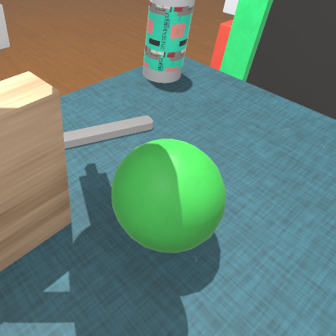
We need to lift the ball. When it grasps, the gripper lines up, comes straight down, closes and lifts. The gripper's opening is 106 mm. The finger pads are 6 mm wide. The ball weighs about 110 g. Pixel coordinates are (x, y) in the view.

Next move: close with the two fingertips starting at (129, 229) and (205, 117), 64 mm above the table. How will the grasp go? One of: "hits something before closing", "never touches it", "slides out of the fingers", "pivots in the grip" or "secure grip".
slides out of the fingers
